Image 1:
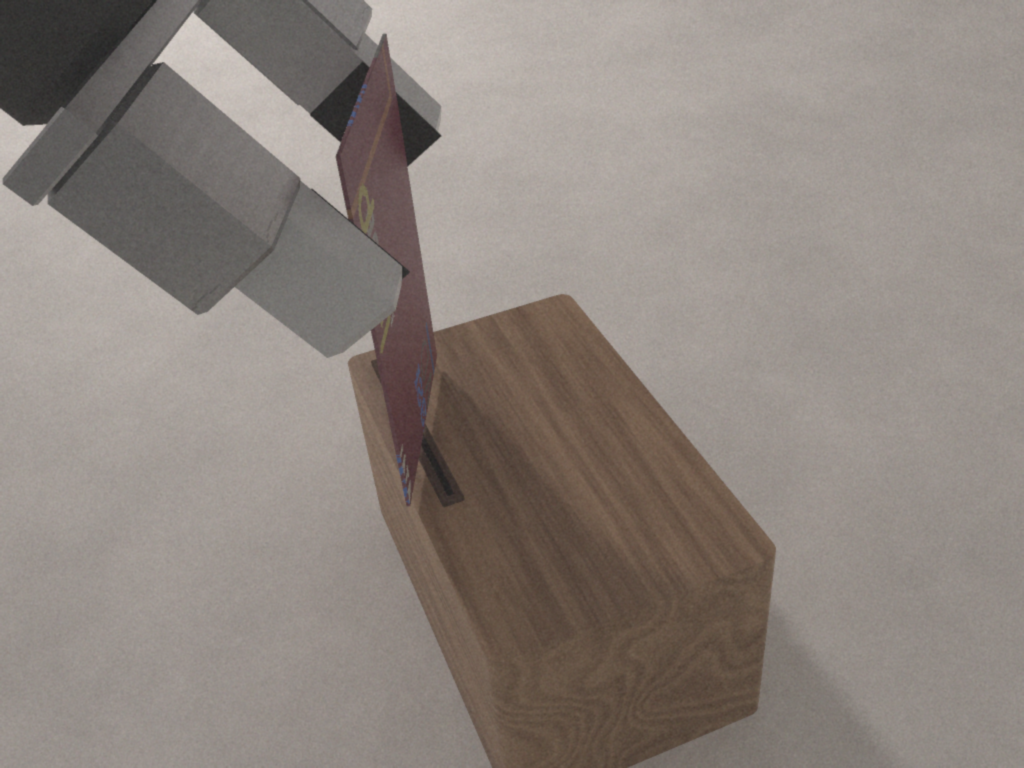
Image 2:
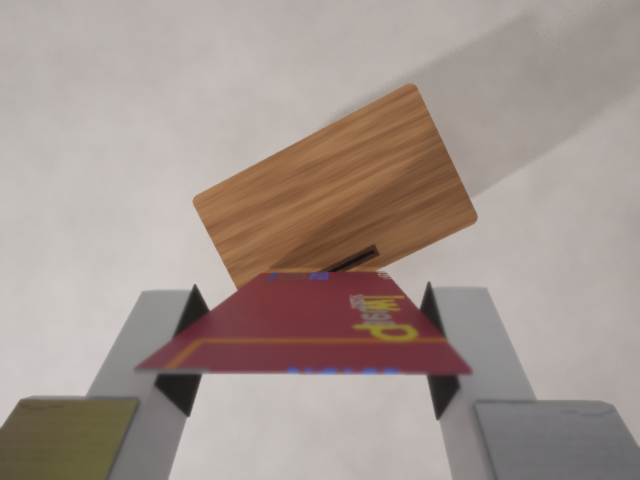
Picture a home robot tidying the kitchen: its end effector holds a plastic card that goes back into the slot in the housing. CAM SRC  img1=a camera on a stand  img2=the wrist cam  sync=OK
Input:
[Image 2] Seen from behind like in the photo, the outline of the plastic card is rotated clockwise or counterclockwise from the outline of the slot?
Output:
clockwise

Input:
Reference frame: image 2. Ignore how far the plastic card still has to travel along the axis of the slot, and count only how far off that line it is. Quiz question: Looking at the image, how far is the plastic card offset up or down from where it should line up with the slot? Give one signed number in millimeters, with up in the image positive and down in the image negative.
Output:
+2.9 mm

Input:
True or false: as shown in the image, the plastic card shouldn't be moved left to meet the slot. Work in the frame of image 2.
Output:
False

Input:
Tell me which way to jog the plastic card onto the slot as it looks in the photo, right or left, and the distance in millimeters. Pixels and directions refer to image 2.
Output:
Left, 2.4 millimeters

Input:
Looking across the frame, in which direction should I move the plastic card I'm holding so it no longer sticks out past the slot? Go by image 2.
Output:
To the left.
